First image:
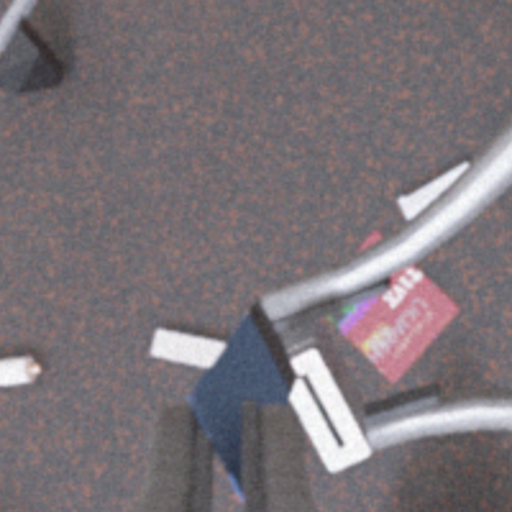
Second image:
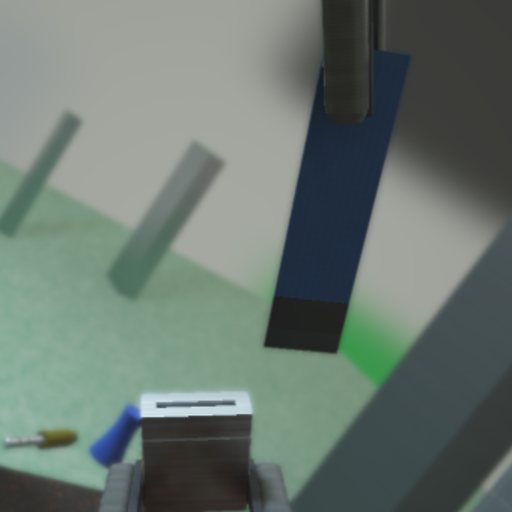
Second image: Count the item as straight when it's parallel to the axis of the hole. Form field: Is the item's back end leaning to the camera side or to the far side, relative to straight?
The back end leans 4° to the far side.

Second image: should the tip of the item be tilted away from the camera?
yes

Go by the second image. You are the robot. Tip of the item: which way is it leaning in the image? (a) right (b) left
b

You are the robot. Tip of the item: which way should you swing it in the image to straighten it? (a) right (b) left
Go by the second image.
a

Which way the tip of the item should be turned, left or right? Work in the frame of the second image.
It should be turned to the right.

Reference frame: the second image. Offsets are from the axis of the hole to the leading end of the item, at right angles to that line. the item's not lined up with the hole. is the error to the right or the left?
to the right

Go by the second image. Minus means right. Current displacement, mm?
-18.7 mm

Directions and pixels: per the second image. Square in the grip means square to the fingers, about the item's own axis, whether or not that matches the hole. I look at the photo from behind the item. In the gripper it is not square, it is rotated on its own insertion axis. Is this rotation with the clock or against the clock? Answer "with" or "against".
against
